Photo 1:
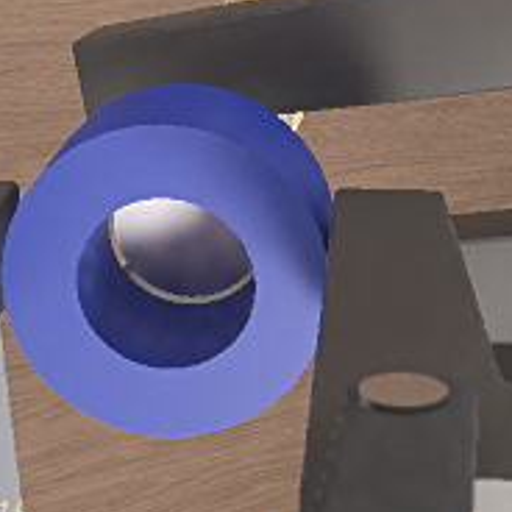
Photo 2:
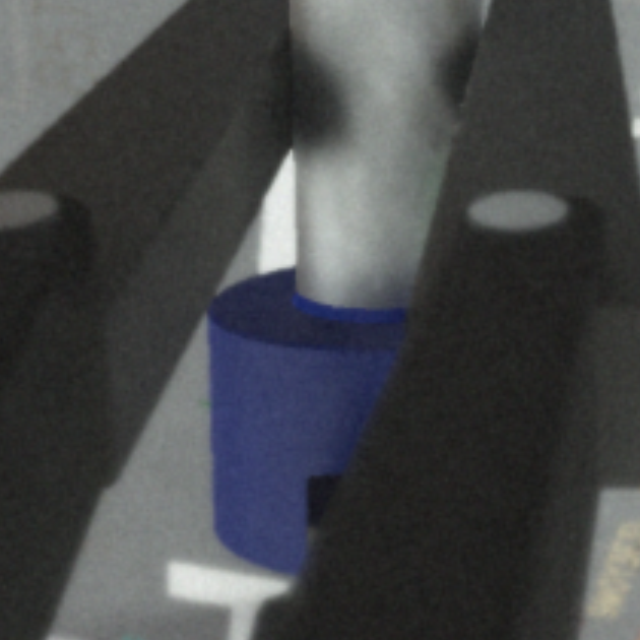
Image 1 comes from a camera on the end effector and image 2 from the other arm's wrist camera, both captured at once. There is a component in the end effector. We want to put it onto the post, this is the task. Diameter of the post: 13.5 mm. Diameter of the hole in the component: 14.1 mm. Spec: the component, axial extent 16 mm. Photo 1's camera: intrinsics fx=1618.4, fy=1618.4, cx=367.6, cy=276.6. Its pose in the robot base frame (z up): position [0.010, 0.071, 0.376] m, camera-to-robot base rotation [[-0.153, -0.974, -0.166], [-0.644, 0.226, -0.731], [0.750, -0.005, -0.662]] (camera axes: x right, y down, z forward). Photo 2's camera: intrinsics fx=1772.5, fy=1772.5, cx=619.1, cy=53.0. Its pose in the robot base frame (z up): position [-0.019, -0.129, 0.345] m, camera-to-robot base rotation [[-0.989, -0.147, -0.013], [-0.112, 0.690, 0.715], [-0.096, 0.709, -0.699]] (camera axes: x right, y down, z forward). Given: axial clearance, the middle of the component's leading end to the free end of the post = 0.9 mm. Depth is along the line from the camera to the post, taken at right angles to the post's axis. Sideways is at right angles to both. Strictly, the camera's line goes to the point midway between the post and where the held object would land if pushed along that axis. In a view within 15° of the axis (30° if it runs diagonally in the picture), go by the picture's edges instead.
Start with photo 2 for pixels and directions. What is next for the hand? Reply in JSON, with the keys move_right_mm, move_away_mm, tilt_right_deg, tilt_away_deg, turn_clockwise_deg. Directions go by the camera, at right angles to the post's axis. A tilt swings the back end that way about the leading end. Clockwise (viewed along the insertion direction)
{"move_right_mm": 0.0, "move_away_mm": 0.0, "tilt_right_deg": 0, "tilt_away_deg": 0, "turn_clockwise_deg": 0}
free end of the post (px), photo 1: (190, 225)
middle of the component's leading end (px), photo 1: (189, 227)
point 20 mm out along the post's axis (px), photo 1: (160, 299)
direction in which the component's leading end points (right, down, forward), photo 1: [0.01, -0.31, 0.95]
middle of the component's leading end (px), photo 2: (391, 296)
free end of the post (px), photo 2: (391, 283)
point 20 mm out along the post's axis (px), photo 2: (396, 551)
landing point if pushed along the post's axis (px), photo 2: (391, 283)
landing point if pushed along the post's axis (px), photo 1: (190, 224)
